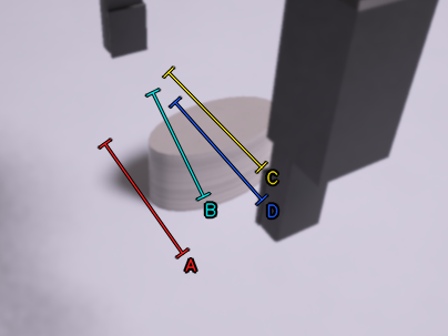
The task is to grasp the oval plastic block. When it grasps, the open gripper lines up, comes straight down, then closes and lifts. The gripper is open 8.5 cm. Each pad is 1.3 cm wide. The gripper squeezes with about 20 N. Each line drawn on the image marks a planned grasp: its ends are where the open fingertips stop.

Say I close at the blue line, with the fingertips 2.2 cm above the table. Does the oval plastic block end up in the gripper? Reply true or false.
true
